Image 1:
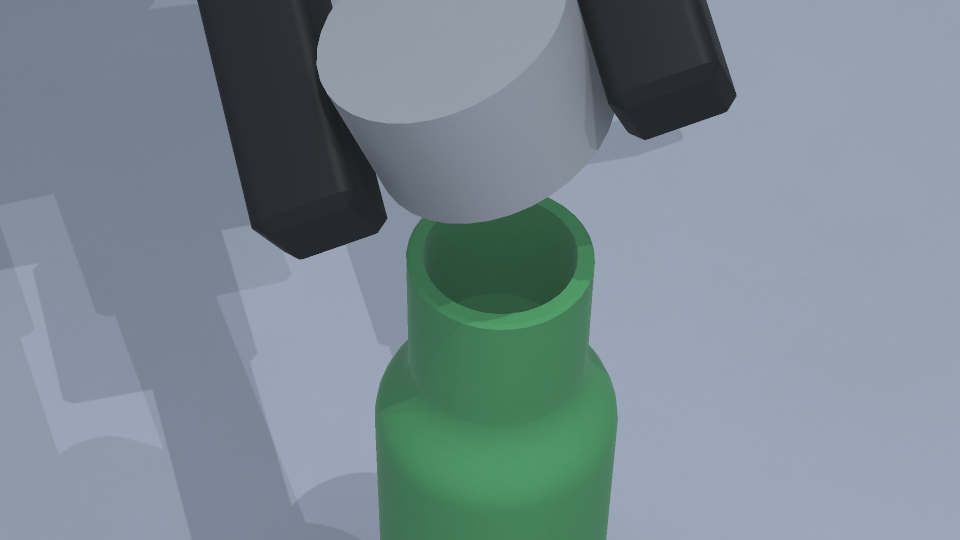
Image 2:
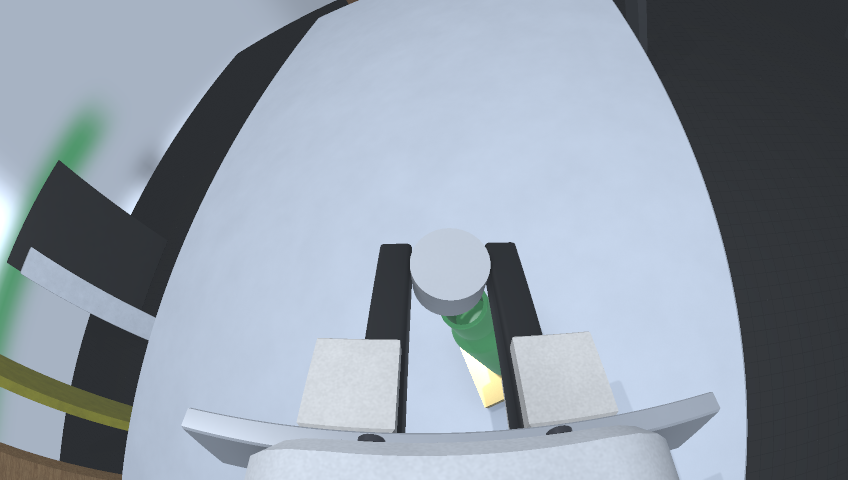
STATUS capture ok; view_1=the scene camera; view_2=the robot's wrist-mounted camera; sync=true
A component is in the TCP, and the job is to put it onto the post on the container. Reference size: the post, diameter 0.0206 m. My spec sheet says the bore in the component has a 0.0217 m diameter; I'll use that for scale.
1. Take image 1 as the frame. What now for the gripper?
Swing the component's top 21° to the right, pivoting on its bottom. Move the component 0.8 mm to the right and 1.1 mm away from the viewer. Then guide it straight on.
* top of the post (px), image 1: [500, 254]
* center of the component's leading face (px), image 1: [495, 124]
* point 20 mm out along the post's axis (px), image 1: [503, 125]
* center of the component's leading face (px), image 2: [448, 282]
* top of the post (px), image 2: [463, 305]
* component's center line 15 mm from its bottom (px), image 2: [450, 263]
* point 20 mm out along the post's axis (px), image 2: [447, 286]
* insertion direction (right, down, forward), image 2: [0.37, 0.48, 0.80]
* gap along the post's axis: 21.2 mm
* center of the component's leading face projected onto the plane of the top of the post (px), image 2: [465, 302]
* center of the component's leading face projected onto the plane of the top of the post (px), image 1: [492, 261]

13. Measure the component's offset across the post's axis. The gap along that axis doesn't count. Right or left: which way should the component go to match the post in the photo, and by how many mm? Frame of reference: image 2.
Left, 1.0 mm

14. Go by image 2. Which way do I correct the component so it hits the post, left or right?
left
